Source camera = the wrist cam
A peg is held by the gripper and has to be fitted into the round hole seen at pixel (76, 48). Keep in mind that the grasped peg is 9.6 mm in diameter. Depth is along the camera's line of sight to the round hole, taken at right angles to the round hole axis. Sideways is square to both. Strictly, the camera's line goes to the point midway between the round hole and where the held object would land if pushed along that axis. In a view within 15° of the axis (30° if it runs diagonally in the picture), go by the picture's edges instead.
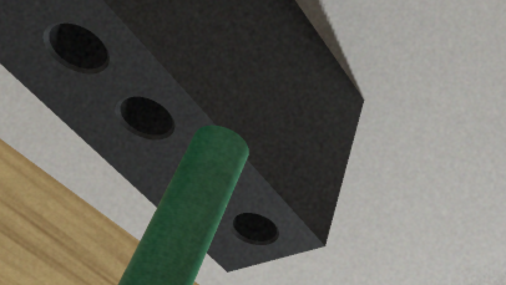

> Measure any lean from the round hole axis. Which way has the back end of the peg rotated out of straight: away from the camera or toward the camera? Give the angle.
Away from the camera, 2°

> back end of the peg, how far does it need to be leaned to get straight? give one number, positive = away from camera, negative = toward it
-2°

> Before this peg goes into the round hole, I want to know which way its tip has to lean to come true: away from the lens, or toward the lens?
Away from the lens

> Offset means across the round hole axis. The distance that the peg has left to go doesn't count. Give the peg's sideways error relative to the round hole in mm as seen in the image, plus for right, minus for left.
+27.9 mm

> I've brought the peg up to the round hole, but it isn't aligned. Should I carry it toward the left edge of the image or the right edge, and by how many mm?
The left edge, 27.9 mm

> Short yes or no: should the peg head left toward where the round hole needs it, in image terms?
Yes
